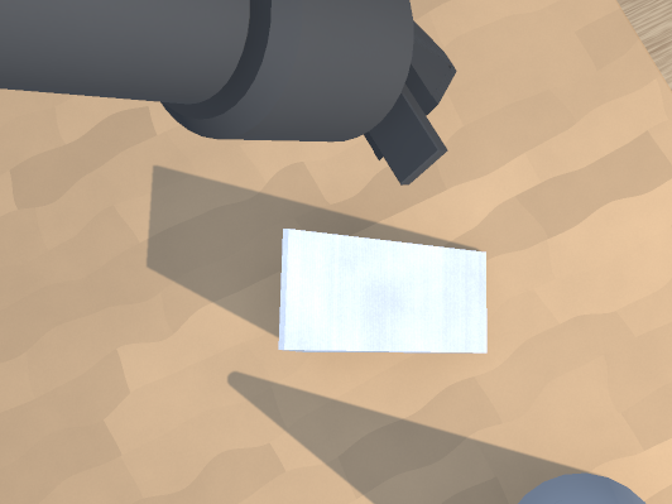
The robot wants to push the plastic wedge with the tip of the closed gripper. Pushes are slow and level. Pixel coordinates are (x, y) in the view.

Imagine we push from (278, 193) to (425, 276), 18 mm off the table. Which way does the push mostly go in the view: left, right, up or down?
right

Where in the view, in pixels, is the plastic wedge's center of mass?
(366, 298)

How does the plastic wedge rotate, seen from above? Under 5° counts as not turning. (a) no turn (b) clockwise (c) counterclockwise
b
